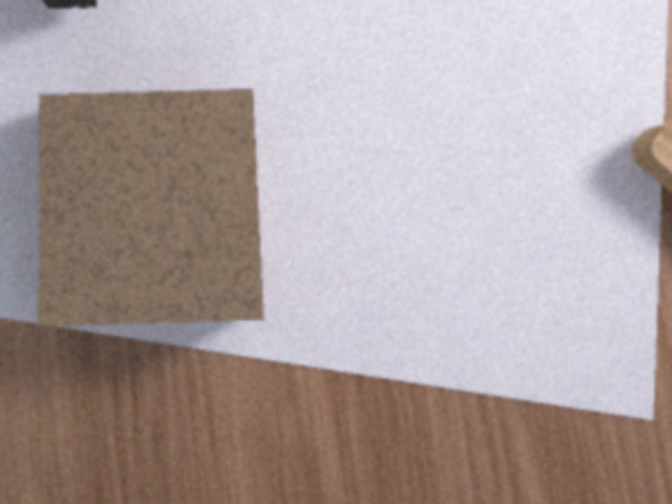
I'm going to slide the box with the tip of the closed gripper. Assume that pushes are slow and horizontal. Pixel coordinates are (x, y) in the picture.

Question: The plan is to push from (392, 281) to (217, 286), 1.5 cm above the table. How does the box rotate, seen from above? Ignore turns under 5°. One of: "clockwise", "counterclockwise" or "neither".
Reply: clockwise
